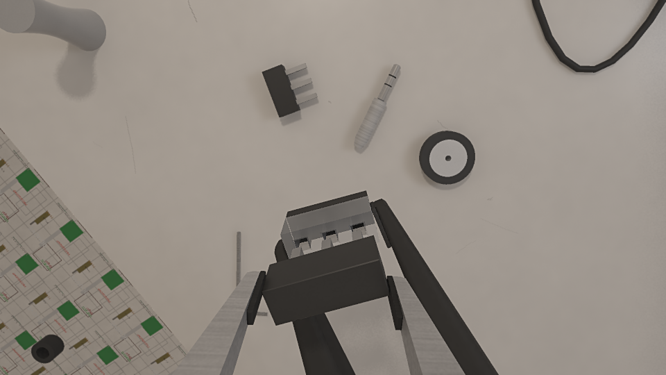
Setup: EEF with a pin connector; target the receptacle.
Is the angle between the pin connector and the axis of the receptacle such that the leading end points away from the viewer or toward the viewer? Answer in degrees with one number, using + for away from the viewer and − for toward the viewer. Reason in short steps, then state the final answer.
If it were straight, the pin connector would be seen about 26° from end-on
It's seen about 26° from end-on
Its back end leans 26 - 26 = 0°
Answer: 0
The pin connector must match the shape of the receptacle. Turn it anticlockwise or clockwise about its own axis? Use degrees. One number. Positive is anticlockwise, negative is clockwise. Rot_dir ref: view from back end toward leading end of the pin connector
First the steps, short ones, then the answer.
Across its leading end, its midline runs from (293, 253) to (362, 233)
Matched to the receptacle, that would run from (293, 252) to (362, 234)
So it's rolled about 1° anticlockwise
Answer: -1
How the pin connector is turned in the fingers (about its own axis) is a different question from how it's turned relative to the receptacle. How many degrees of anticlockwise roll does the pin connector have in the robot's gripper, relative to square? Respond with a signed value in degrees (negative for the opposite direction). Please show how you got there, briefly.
Across its leading end, its midline runs from (293, 253) to (362, 233)
Square in the fingers, that would run from (291, 242) to (363, 244)
So it's rolled about 20° anticlockwise
Answer: 20
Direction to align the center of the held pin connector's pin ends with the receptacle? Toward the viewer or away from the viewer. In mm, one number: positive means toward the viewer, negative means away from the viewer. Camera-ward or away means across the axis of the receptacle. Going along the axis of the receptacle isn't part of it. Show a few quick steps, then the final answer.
Leading end at (327, 243), receptacle at (330, 238)
Gap along the axis ≈ 8.4 mm
Pushed straight in, it lands at (328, 234)
Its miss has a component of 4.3 px toward the viewer
Scale that way ≈ 2.24 px/mm
Offset = 4.3 / 2.24 = 1.9 mm
Answer: -1.9
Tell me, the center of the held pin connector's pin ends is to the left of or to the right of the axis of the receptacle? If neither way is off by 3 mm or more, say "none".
none
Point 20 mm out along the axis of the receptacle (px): (329, 262)
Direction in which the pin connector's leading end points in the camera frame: [0.00, -0.31, 0.95]
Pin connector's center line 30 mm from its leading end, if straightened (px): (326, 286)
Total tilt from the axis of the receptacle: 0°
